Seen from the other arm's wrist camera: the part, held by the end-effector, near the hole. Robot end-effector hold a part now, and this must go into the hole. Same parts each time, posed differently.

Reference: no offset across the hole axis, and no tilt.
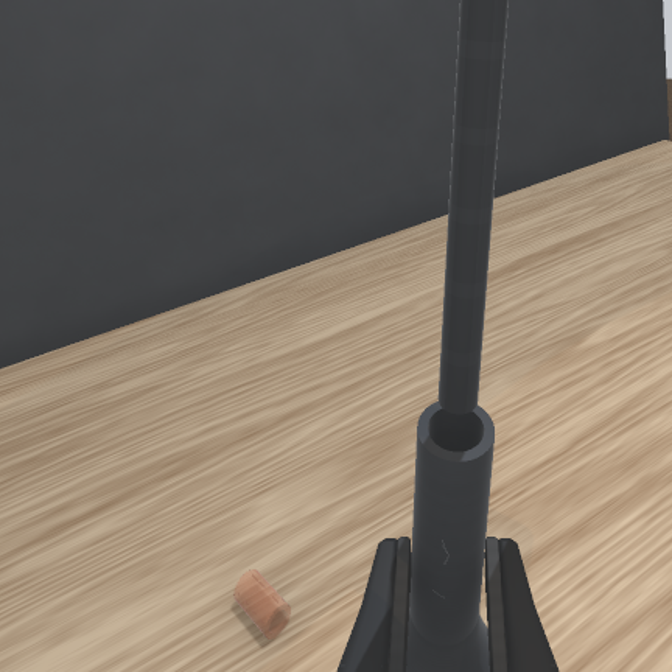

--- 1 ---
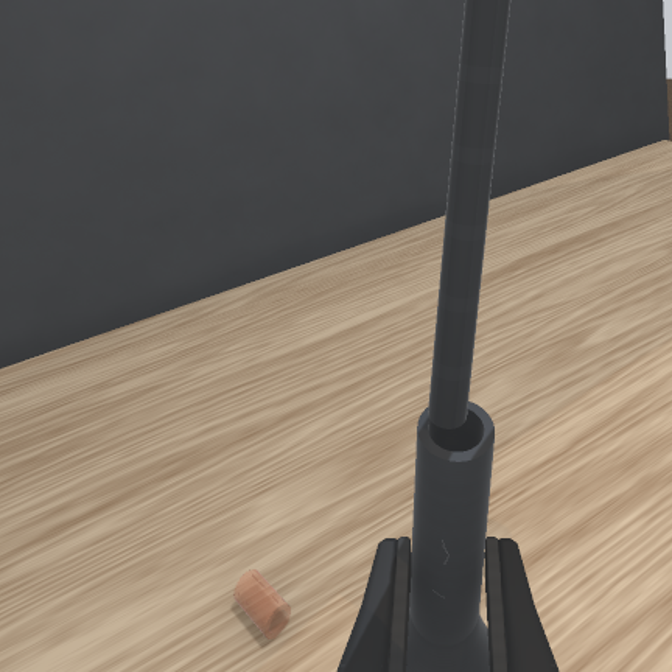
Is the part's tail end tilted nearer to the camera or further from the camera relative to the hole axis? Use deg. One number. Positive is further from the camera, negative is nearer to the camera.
+3.2
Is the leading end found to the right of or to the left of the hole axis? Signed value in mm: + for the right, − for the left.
-1.3
